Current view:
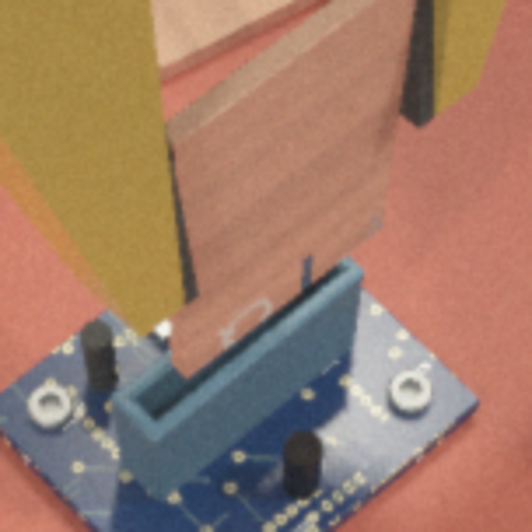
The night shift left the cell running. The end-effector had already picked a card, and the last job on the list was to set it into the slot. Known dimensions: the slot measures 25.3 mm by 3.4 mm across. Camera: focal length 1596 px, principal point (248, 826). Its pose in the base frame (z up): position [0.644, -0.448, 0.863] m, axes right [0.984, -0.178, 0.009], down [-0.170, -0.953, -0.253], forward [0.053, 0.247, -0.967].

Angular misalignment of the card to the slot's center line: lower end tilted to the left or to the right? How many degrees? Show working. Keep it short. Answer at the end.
Lower end at (278, 296)
30 mm back along its center line: (288, 64)
If it were straight, that would be at (288, 64)
The difference has a component of 0.0 px to the right
At about 13.45 px/mm, that's 0.0 / 13.45 = 0.0 mm
Its top leans asin(0.0 / 30) = 0° that way
=> 0°

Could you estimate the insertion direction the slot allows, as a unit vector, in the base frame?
[0.00, 0.00, -1.00]

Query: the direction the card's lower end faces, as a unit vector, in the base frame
[0.00, 0.00, -1.00]

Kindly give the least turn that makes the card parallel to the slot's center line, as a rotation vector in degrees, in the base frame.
[0, 0, 0]

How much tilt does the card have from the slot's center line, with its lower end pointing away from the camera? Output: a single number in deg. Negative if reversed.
0

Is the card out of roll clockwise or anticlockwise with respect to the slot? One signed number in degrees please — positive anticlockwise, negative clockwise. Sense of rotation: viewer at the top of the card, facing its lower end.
-1

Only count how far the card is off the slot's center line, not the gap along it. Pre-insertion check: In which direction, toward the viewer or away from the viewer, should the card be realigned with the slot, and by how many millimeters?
Away from the viewer, 3.2 mm

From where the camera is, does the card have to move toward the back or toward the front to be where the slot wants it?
back

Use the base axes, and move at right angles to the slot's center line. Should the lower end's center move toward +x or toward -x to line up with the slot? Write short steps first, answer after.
Move to the right ≈ -3.7 mm, along [0.98, -0.20, 0.00]
Move further from the camera ≈ 3.2 mm, along [0.20, 0.98, 0.00]
x: -3.7 × 0.98 + 3.2 × 0.2 = -3.0 mm
=> -x

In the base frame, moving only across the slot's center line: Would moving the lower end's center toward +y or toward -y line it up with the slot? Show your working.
Move to the right ≈ -3.7 mm, along [0.98, -0.20, 0.00]
Move further from the camera ≈ 3.2 mm, along [0.20, 0.98, 0.00]
y: -3.7 × -0.2 + 3.2 × 0.98 = 3.9 mm
=> +y
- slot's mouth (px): (239, 331)
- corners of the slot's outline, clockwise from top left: (132, 396), (320, 247), (343, 268), (155, 419)
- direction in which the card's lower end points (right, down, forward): [-0.01, 0.25, 0.97]
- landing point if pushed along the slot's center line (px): (275, 361)
